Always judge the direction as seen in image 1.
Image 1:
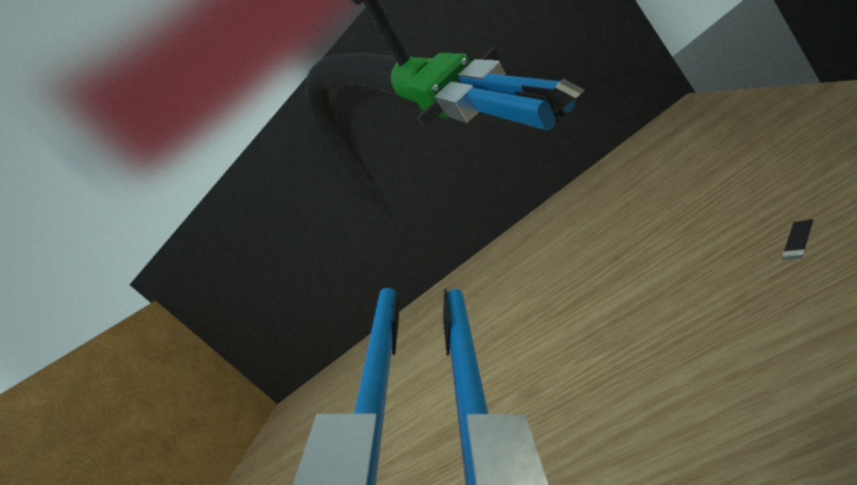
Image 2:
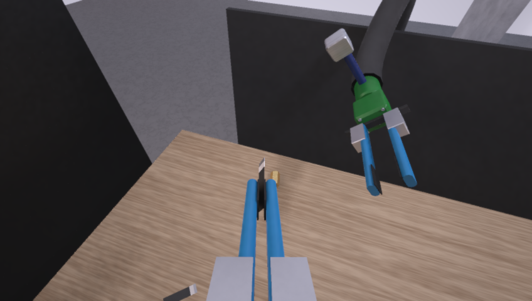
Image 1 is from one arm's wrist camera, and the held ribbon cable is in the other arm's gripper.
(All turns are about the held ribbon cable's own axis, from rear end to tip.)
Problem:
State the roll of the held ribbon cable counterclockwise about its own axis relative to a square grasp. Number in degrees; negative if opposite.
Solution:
21.2
